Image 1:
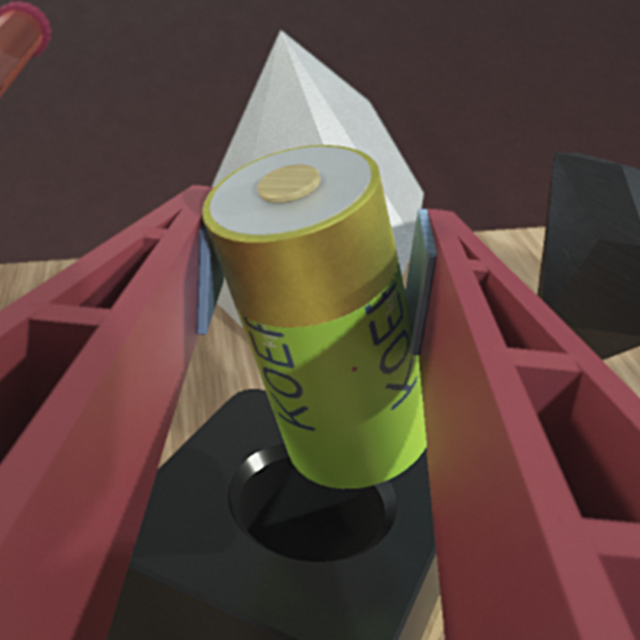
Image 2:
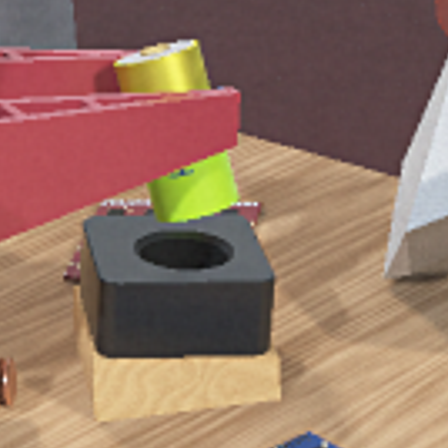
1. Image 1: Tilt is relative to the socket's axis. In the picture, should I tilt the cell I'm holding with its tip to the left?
Yes
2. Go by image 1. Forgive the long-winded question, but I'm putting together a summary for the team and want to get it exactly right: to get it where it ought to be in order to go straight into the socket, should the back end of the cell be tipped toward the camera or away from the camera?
Away
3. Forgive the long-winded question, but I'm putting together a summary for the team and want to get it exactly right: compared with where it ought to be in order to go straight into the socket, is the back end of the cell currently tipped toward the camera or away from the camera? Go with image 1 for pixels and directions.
Toward
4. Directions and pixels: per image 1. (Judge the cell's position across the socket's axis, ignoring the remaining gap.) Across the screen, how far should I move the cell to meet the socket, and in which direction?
6.8 mm to the left
